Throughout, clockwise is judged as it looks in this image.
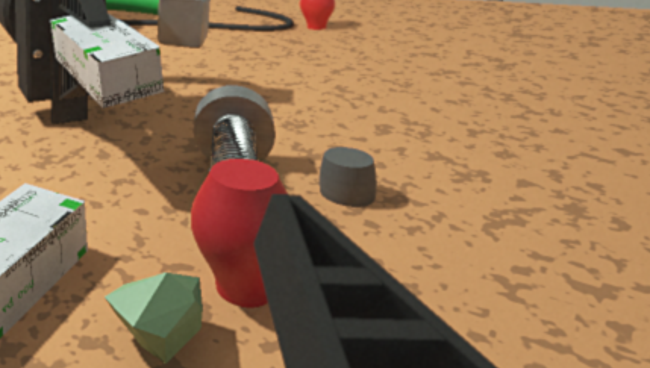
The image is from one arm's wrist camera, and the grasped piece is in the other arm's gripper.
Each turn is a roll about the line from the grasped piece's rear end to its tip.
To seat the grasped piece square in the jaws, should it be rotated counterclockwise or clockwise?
clockwise
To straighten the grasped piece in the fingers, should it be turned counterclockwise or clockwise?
clockwise
